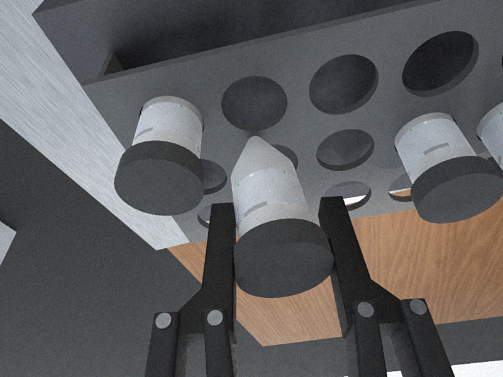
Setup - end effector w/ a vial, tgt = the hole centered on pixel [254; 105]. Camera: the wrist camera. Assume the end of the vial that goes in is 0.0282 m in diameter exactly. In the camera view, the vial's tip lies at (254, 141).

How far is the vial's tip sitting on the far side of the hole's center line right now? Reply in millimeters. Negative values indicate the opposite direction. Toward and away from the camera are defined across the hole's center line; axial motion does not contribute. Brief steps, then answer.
Tip at (254, 141), hole at (254, 105)
Gap along the axis ≈ 2.1 mm
Pushed straight in, it lands at (254, 139)
Its miss has a component of 33.3 px further from the camera
Scale that way ≈ 1.69 px/mm
Offset = 33.3 / 1.69 = 19.7 mm
Final answer: 19.7

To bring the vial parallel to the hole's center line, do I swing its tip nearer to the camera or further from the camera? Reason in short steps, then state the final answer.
Tip at (254, 141)
50 mm back along its center line: (273, 220)
If it were straight, that would be at (260, 227)
The difference has a component of 5.6 px nearer to the camera
At about 1.46 px/mm, that's 5.6 / 1.46 = 3.8 mm
Its rear end leans asin(3.8 / 50) = 4° that way, so its tip points further from the camera
Final answer: nearer
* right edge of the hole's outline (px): (287, 103)
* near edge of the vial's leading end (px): (254, 136)
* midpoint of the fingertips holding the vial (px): (276, 209)
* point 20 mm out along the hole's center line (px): (256, 135)
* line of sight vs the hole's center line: 36°
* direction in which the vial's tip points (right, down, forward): [-0.13, -0.70, 0.70]
